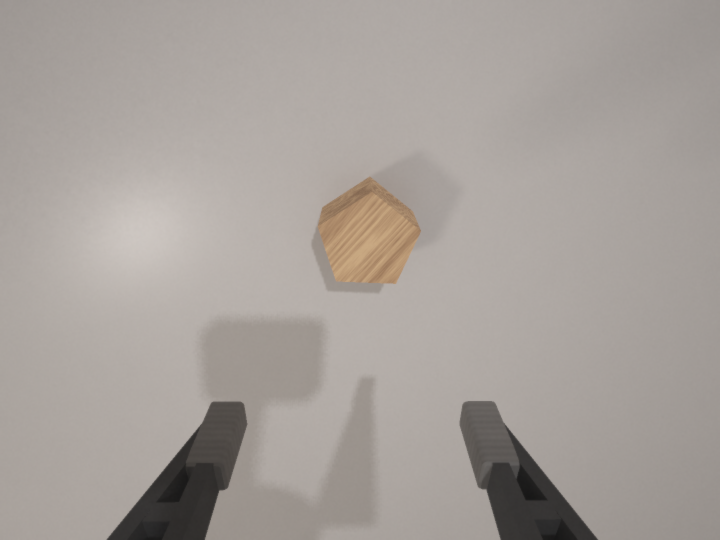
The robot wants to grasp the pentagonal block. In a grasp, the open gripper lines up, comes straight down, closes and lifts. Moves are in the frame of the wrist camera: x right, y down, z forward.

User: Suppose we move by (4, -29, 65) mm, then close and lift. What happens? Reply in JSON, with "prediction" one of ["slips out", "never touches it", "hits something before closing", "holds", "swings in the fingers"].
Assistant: {"prediction": "never touches it"}

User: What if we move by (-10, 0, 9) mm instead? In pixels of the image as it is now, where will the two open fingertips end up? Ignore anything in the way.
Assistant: (218, 400) and (414, 400)

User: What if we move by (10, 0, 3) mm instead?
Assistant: (288, 408) and (495, 407)

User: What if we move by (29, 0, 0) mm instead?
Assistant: (368, 413) and (581, 412)

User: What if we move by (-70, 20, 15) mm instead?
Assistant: (12, 465) and (198, 464)

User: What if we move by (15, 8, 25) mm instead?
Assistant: (319, 409) and (488, 409)

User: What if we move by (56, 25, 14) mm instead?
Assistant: (463, 484) and (649, 483)

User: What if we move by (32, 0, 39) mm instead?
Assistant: (373, 372) and (526, 372)
